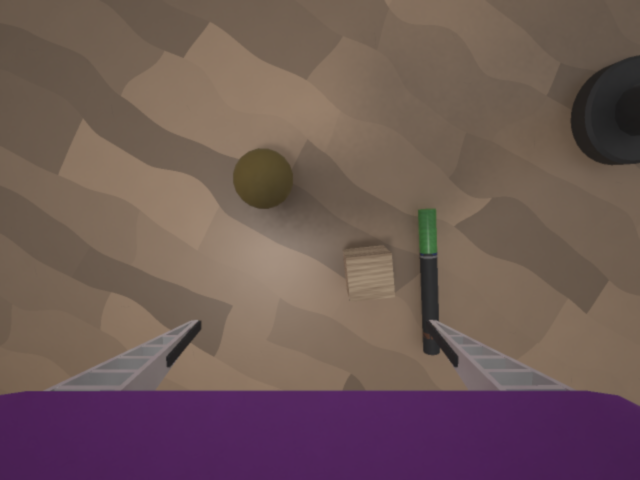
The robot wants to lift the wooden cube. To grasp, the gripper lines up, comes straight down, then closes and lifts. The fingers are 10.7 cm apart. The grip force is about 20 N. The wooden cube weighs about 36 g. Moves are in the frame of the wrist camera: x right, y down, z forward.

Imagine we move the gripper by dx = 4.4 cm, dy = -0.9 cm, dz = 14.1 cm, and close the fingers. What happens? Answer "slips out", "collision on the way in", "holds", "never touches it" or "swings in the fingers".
holds

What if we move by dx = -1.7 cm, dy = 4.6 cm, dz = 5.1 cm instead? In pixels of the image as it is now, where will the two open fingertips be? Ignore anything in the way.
(203, 378) and (374, 377)

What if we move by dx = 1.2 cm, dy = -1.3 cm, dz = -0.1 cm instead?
(225, 297) and (451, 297)
